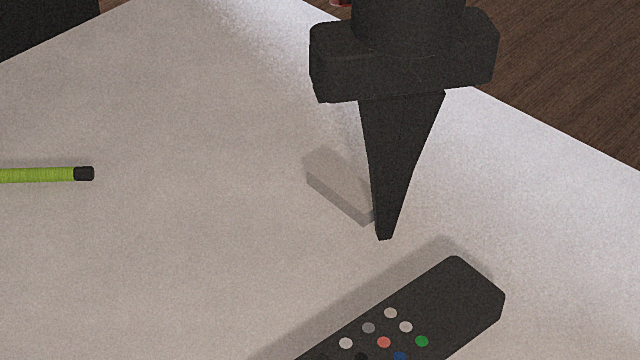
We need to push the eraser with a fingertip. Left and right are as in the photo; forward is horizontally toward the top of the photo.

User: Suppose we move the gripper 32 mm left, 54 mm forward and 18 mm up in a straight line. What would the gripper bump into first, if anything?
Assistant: The eraser
